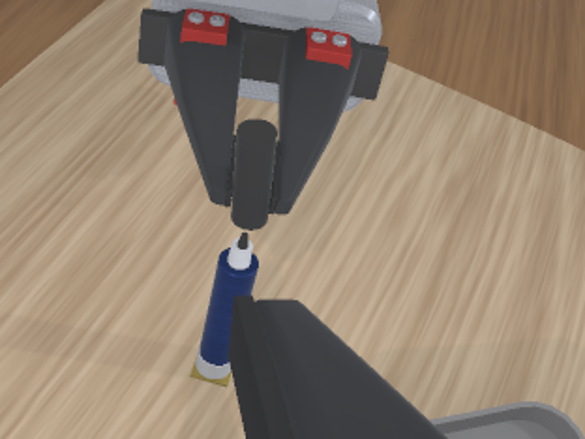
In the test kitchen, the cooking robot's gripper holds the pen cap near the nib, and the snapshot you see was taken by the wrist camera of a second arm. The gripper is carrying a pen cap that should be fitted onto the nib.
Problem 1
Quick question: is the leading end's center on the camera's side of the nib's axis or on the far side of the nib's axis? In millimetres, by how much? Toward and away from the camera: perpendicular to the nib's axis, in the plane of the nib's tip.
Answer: camera's side, 2.9 mm

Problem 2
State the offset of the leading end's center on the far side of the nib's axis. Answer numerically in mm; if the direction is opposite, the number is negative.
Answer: -2.9

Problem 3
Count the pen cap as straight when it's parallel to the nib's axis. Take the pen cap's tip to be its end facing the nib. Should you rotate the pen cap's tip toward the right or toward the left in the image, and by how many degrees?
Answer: Toward the left, 5°
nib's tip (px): [244, 234]
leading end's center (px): [249, 217]
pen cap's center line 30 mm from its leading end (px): [255, 146]
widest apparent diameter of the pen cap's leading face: 37 px
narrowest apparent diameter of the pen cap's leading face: 26 px
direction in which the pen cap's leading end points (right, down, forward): [0.05, 0.74, 0.67]
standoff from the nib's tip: 11.1 mm
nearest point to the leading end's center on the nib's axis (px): [250, 211]
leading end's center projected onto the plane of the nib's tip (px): [244, 240]
